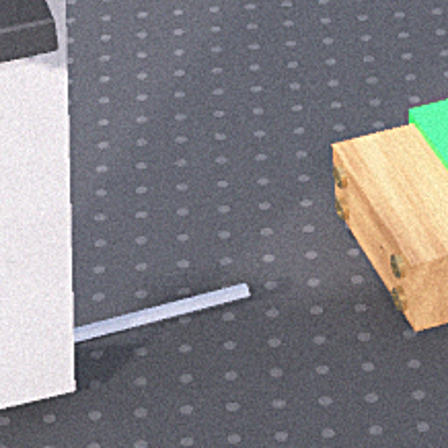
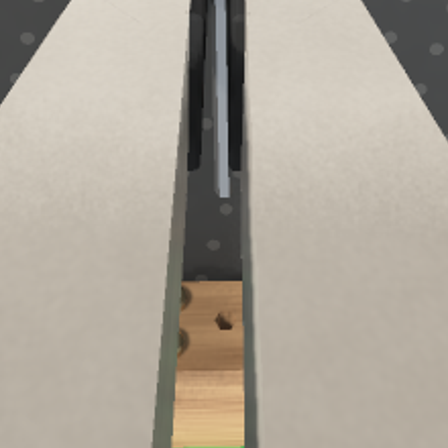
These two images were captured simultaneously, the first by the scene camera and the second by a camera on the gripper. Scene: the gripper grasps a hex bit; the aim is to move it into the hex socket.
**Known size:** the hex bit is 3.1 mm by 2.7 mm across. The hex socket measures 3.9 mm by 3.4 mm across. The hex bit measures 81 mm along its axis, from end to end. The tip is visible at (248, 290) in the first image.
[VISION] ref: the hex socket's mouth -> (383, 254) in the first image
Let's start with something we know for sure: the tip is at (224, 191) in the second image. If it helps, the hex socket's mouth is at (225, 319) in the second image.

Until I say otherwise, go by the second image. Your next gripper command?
It's lined up and straight, so slide it straight in.
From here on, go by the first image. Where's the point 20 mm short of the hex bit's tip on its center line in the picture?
(148, 317)
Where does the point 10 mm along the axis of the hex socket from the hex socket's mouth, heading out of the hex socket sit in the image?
(334, 267)
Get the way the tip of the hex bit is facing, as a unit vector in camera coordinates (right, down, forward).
[0.96, -0.22, 0.17]
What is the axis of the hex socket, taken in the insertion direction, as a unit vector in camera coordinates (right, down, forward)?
[0.96, -0.22, 0.17]
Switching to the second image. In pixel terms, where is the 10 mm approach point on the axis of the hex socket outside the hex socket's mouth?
(224, 275)
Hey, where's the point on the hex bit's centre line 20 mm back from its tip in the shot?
(222, 90)
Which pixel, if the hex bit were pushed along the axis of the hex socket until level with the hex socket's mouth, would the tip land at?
(226, 318)
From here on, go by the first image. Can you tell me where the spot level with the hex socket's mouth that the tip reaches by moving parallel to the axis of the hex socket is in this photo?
(383, 254)
